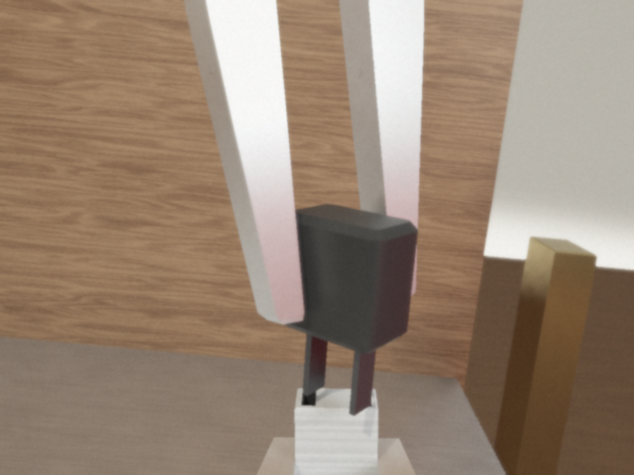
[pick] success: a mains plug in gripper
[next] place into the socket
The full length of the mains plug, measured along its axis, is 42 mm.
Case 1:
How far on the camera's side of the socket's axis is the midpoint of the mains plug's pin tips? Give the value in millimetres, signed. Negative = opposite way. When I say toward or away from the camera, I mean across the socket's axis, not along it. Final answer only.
6.3
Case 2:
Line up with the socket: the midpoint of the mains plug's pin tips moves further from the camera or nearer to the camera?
further
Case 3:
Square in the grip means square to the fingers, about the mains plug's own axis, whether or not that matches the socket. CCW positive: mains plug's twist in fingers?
+23°
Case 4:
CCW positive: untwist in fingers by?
-23°
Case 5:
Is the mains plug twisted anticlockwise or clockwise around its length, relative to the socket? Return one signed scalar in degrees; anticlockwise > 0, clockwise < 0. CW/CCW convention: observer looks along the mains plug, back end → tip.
-36
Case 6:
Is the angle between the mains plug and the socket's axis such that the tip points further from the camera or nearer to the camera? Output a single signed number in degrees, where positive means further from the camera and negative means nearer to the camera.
2
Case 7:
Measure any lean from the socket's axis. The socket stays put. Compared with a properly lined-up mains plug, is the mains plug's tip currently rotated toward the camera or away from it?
The tip is rotated 2° away from the camera.
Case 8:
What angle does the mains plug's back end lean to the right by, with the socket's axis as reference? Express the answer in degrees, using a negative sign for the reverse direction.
4
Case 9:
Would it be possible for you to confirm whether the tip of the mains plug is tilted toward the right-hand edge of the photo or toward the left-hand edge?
It is tilted toward the left-hand edge.
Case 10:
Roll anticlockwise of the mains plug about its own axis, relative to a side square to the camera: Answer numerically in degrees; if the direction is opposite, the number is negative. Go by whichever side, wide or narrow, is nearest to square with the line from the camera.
-34
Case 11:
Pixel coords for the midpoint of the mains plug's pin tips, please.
[336, 400]
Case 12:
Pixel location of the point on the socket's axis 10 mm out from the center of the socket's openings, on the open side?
[336, 357]
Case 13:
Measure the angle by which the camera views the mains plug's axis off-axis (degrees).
62
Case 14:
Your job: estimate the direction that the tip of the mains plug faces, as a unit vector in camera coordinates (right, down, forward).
[-0.07, 0.97, 0.24]
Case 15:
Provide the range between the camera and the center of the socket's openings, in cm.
15.2 cm
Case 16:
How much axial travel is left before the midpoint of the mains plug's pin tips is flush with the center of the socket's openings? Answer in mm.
2.4 mm
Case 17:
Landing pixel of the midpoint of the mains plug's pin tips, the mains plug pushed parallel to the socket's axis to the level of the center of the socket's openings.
[336, 410]
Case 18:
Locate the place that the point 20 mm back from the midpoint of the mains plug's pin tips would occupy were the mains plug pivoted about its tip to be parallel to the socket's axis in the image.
[336, 315]
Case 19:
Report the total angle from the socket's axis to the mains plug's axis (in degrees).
5
